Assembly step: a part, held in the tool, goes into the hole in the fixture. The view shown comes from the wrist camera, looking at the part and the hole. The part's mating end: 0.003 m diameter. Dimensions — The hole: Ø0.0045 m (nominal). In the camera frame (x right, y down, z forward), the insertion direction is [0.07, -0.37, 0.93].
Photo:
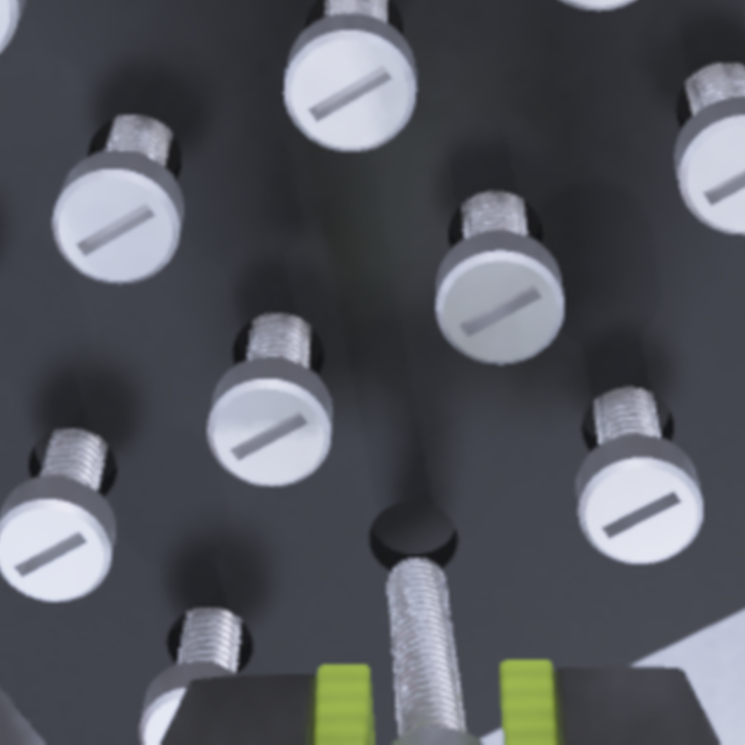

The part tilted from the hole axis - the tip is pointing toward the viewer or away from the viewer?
away

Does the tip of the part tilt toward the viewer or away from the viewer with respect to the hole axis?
away

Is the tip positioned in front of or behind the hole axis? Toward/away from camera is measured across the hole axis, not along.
behind

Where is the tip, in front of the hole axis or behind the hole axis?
behind
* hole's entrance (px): (413, 539)
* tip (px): (416, 583)
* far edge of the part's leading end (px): (416, 610)
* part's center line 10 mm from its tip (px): (427, 692)
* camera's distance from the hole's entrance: 12.2 cm
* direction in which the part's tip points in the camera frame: [0.02, -0.28, 0.96]
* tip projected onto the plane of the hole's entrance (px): (416, 557)
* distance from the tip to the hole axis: 1.1 mm
